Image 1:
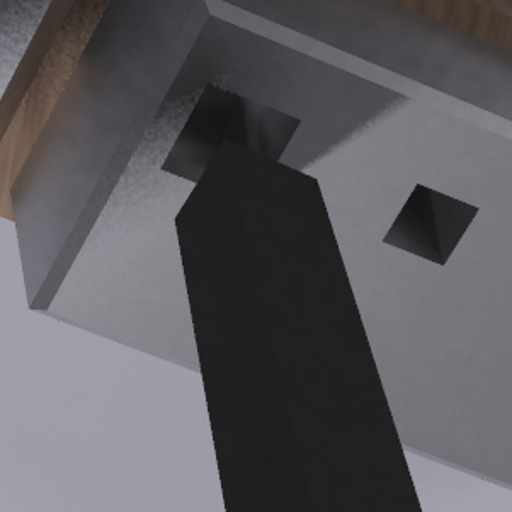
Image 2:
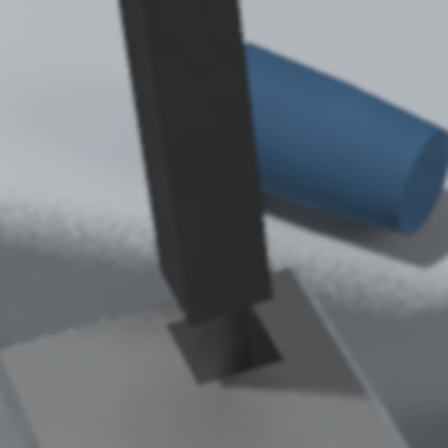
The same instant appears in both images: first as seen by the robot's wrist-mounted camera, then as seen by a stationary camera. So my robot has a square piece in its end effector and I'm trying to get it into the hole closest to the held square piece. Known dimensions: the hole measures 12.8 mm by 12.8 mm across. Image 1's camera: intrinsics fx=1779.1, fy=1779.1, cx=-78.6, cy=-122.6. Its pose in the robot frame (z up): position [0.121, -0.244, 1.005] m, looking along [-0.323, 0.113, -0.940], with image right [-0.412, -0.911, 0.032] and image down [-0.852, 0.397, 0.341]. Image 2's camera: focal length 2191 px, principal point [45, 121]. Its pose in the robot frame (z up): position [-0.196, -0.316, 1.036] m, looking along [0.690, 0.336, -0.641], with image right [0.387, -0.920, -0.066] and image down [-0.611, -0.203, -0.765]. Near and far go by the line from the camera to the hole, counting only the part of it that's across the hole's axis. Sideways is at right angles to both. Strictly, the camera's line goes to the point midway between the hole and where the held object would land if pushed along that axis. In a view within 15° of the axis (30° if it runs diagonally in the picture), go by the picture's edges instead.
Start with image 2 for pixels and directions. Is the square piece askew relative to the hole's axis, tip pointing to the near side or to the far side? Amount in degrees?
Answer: 0°

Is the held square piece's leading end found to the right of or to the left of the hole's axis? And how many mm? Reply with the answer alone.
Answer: left, 1 mm

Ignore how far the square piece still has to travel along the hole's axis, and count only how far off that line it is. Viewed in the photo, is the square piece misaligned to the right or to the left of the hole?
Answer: Left

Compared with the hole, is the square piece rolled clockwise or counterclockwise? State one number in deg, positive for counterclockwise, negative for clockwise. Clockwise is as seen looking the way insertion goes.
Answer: -1
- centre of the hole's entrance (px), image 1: [230, 144]
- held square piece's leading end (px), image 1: [245, 199]
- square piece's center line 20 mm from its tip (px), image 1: [270, 303]
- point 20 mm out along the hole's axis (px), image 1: [265, 231]
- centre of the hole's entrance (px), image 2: [224, 342]
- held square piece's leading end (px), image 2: [216, 284]
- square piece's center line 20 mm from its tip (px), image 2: [201, 174]
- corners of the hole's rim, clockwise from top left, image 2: [165, 324], [249, 299], [284, 360], [198, 386]
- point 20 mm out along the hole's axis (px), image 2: [222, 237]
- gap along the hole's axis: 11 mm
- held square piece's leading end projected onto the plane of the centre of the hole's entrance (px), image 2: [217, 343]
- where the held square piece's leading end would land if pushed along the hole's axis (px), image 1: [226, 151]

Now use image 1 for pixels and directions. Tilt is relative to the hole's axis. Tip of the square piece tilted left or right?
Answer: Right

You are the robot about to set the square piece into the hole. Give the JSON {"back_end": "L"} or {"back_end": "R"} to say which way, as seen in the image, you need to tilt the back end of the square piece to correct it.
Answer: {"back_end": "R"}
